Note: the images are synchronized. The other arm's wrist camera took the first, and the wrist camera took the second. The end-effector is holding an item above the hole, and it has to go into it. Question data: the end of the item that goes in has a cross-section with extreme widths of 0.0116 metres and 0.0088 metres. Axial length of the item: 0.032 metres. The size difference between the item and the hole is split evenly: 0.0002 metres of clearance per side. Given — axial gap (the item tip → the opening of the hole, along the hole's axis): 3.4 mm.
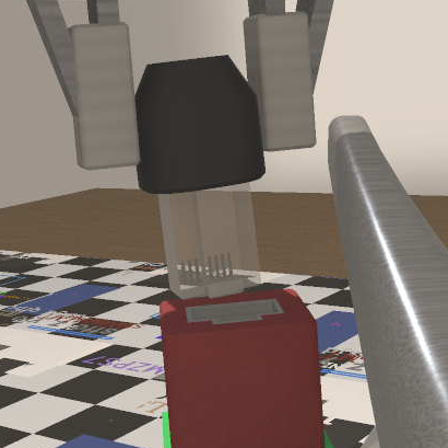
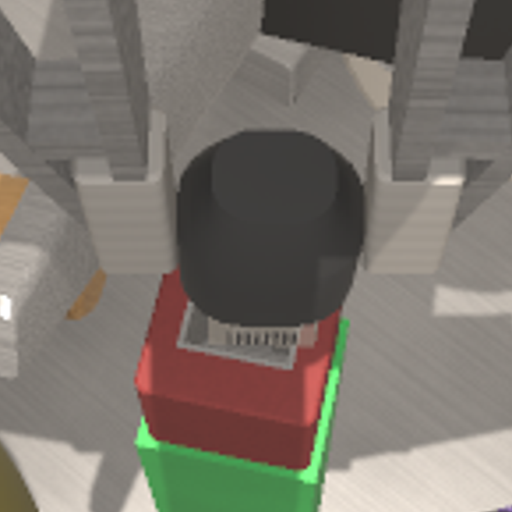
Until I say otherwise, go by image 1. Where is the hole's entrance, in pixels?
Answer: (233, 310)
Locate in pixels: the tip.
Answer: (215, 288)
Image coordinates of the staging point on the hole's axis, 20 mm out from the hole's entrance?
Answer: (222, 170)
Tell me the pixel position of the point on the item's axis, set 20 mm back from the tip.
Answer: (198, 147)
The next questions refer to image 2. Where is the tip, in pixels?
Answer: (261, 318)
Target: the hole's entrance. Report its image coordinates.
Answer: (242, 325)
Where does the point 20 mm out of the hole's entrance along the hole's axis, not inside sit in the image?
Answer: (238, 245)
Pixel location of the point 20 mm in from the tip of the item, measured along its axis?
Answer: (268, 237)
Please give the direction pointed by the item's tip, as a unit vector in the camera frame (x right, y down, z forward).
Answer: [-0.04, 0.37, 0.93]
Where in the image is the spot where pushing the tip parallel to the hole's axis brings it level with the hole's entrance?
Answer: (261, 330)
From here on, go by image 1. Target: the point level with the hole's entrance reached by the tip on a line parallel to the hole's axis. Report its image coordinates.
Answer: (217, 311)
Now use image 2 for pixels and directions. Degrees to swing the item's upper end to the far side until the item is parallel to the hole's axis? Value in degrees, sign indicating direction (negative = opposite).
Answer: 0.9
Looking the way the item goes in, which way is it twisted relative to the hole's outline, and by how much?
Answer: Counterclockwise, 12.3°
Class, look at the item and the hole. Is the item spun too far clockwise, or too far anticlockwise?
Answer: anticlockwise
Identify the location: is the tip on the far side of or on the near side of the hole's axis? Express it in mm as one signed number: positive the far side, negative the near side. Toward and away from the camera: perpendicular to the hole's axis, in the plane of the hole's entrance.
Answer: -0.7
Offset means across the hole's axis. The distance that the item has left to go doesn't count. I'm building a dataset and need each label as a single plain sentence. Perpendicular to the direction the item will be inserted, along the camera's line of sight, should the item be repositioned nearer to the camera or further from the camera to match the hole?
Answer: It should be repositioned further from the camera.
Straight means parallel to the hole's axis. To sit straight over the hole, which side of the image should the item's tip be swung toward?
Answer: Right
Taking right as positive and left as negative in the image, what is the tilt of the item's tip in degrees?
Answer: -2.3°
